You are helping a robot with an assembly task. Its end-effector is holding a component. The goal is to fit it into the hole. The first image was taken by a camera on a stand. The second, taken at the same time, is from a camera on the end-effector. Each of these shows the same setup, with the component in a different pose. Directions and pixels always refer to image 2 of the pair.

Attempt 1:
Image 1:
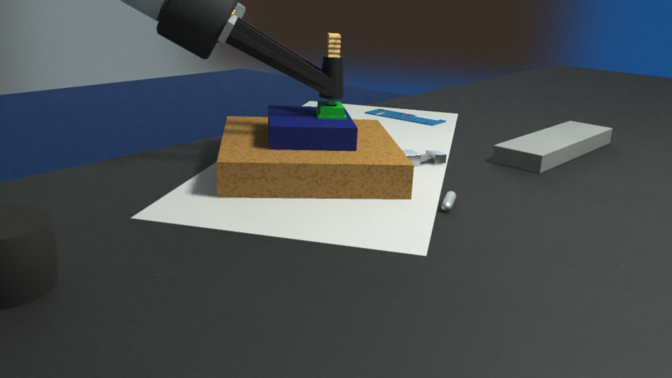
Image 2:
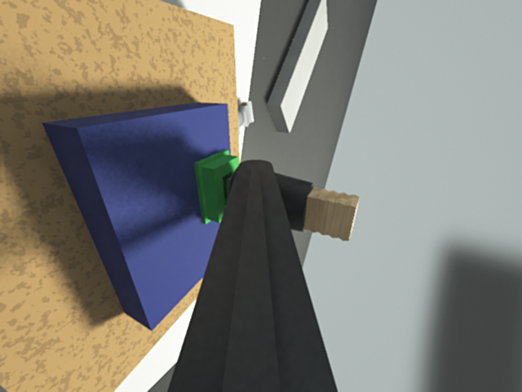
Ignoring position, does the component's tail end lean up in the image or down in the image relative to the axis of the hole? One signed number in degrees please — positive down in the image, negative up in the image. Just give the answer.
0
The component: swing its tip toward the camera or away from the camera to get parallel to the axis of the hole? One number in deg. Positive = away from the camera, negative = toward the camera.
0
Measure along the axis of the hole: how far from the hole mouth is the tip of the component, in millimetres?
1 mm

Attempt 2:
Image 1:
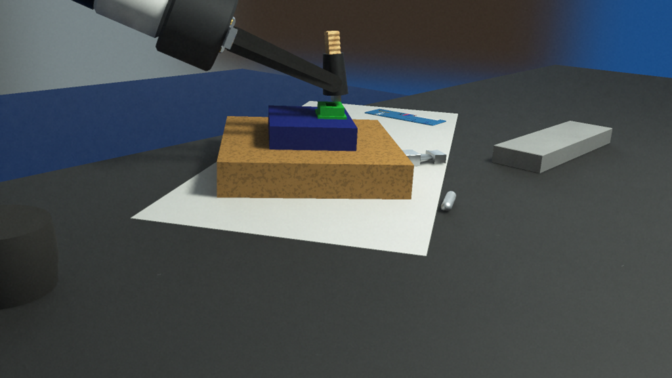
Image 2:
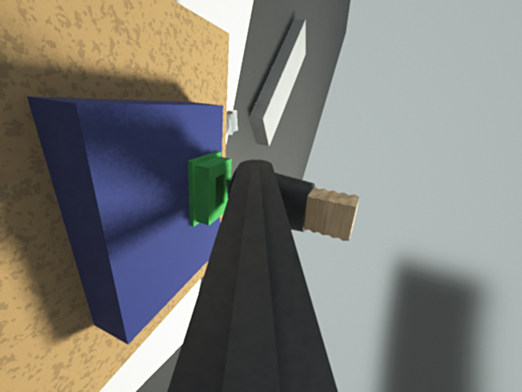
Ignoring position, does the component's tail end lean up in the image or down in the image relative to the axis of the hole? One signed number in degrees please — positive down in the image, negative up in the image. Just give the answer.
0
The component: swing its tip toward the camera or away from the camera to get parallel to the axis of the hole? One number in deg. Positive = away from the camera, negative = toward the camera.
-7
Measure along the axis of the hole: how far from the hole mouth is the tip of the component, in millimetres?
3 mm

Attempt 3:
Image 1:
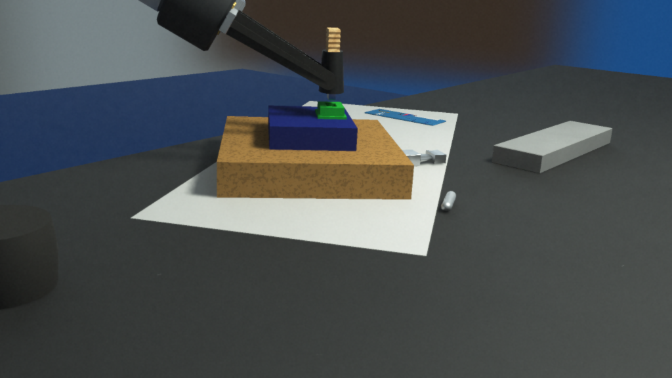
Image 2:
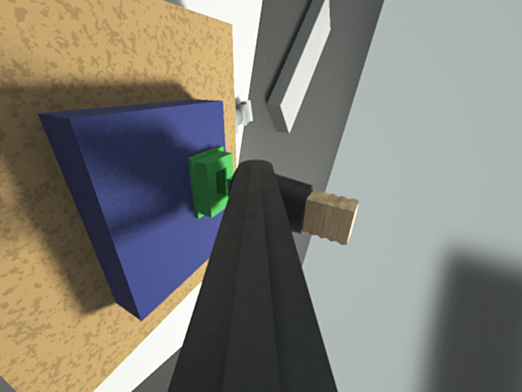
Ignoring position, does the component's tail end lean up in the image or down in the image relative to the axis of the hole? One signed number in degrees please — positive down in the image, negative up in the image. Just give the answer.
1
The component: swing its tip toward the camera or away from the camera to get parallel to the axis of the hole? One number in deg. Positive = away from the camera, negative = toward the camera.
0
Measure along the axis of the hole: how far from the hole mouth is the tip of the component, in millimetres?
6 mm

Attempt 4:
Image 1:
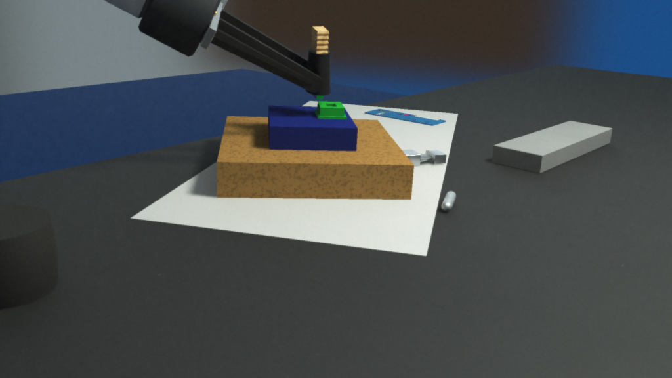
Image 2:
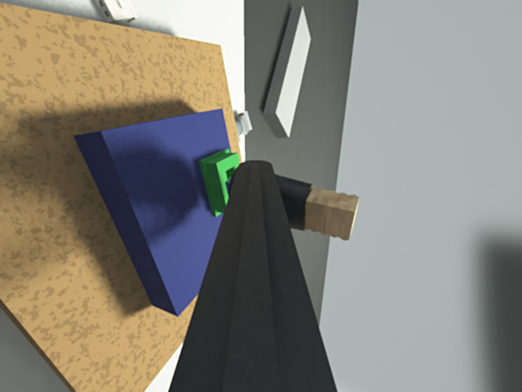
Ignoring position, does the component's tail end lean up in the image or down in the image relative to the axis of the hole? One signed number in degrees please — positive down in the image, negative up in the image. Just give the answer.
9
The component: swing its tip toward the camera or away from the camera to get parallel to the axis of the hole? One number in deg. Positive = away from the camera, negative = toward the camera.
3
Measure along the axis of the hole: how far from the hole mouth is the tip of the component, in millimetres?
6 mm

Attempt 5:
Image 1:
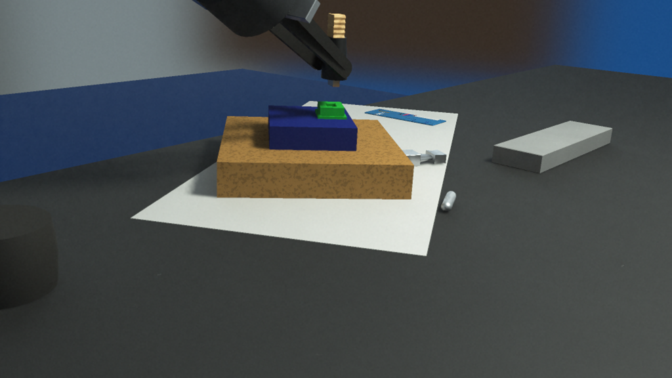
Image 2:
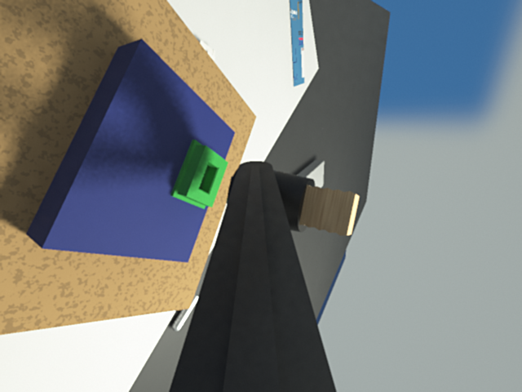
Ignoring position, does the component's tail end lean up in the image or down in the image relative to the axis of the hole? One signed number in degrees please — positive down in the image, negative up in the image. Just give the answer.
0
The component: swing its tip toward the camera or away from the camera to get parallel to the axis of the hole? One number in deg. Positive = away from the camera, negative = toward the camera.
0
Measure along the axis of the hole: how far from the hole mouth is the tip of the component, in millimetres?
18 mm
